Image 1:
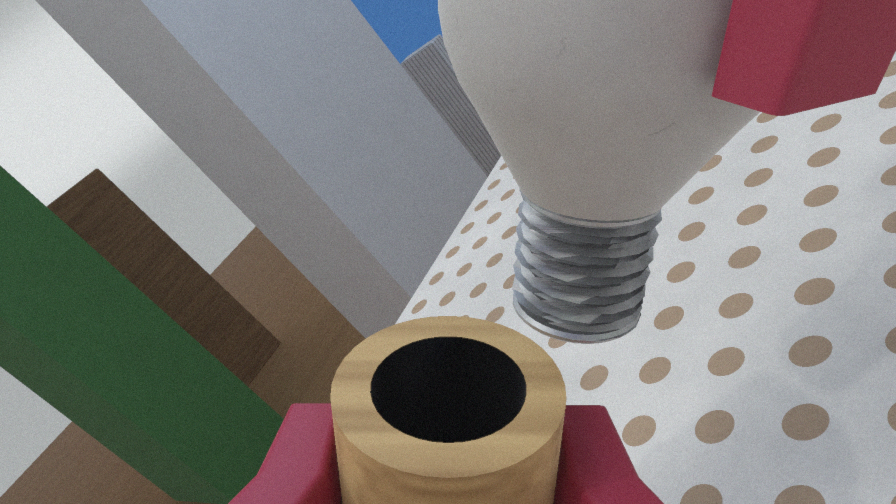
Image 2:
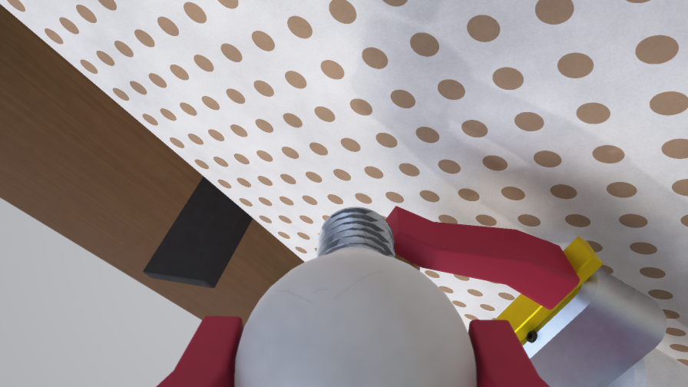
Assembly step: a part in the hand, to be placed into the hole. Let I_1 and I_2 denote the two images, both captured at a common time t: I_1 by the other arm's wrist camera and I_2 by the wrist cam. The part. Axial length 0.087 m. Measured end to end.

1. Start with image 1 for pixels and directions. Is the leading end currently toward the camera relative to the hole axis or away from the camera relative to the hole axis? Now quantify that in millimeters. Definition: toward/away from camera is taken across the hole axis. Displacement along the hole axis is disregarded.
25.5 mm away

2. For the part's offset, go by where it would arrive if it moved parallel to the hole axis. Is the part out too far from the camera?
Yes

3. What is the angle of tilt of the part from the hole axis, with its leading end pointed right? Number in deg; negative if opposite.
-1

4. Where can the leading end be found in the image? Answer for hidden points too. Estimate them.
[574, 307]

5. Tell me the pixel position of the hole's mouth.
[448, 384]

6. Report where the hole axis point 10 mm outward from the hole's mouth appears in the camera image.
[448, 337]

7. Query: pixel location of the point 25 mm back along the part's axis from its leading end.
[590, 193]

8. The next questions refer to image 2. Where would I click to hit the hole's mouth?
[371, 311]

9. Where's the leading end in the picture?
[355, 237]

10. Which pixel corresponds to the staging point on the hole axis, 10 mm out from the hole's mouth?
[372, 330]

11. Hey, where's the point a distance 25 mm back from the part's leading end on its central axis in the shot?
[355, 282]

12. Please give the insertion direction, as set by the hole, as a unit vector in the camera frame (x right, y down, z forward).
[0.03, -0.47, 0.88]

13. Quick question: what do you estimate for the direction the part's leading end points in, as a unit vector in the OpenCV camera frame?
[0.03, -0.45, 0.89]

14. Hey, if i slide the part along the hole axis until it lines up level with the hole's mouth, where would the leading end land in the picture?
[355, 236]

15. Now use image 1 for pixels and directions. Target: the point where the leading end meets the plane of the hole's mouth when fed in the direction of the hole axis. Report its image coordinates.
[574, 309]
